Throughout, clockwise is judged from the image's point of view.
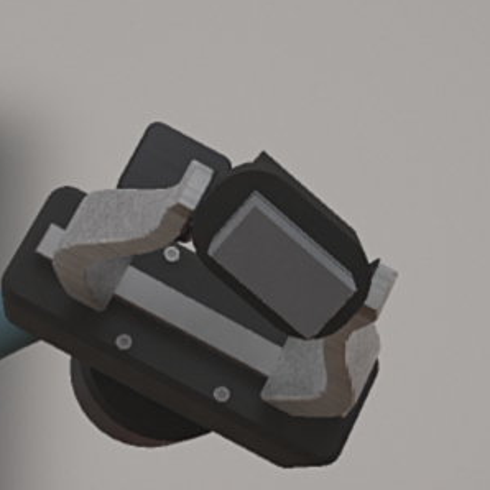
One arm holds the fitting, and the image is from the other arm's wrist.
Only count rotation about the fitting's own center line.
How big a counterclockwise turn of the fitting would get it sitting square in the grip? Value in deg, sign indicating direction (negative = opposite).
12
